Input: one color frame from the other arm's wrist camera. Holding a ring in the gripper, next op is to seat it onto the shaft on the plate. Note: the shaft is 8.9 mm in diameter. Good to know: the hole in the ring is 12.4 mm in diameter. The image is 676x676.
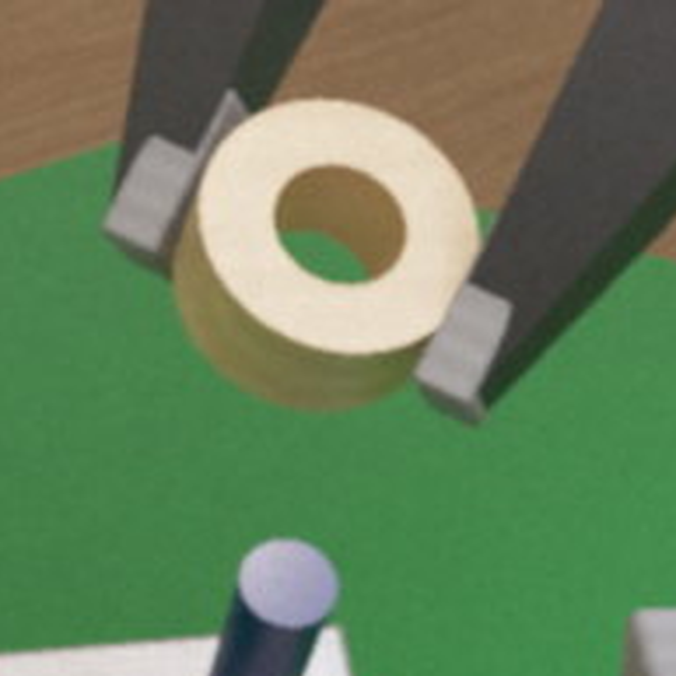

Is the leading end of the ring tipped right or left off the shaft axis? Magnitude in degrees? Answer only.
left, 5°
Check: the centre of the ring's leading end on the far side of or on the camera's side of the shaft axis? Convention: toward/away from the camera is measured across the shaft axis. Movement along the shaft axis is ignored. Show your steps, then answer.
Leading end at (307, 290), shaft at (288, 583)
Gap along the axis ≈ 5.7 mm
Pushed straight on, it lands at (296, 325)
Its miss has a component of 246.8 px away from the camera
Scale that way ≈ 9.17 px/mm
Offset = 246.8 / 9.17 = 26.9 mm
So: far side
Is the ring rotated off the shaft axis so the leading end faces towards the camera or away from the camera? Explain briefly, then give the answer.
If it were straight, the ring would be seen about 37° from end-on
It's seen about 33° from end-on
Its tail end leans 37 - 33 = 4° towards the camera, so its leading end points away from the camera
So: away
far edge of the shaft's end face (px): (301, 543)
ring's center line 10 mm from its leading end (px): (335, 233)
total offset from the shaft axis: 27.8 mm
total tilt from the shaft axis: 6°
